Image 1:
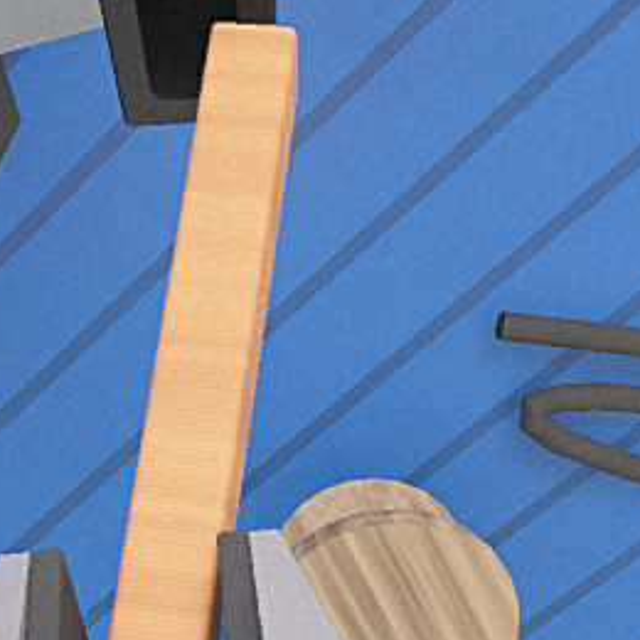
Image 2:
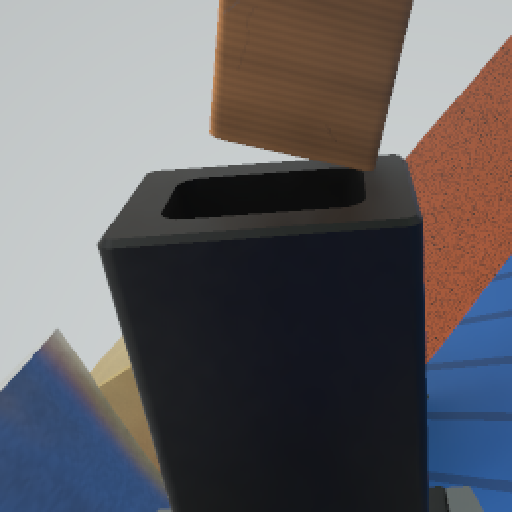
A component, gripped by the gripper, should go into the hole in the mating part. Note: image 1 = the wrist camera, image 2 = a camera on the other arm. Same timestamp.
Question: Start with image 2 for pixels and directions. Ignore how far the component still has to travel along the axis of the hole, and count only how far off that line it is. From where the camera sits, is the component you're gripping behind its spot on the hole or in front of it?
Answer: Behind
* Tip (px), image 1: (256, 68)
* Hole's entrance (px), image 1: (190, 38)
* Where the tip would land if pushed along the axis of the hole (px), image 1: (256, 53)
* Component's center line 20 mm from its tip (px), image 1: (223, 276)
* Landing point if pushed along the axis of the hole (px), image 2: (299, 165)

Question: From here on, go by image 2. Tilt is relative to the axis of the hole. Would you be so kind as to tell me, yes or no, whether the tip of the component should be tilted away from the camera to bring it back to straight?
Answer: No

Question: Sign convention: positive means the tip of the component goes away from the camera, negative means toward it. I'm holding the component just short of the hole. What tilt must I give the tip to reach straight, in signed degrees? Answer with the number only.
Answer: -10
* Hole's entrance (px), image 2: (267, 191)
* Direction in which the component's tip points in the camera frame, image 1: [0.15, -0.96, 0.23]
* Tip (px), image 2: (296, 134)

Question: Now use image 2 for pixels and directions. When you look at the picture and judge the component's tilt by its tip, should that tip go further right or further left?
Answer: The tip should go further right.

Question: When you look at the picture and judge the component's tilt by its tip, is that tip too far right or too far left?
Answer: The tip is too far left.
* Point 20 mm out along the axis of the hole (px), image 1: (180, 204)

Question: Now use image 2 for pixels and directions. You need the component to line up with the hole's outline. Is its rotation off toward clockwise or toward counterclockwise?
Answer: It's off toward clockwise.

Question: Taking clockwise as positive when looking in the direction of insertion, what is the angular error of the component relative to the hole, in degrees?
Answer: 2°
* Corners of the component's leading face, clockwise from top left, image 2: (222, 98), (374, 133), (375, 173), (207, 136)

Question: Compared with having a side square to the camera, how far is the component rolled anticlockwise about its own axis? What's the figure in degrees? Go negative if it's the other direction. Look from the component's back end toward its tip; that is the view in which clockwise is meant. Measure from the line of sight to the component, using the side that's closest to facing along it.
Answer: -1
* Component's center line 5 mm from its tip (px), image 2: (308, 56)
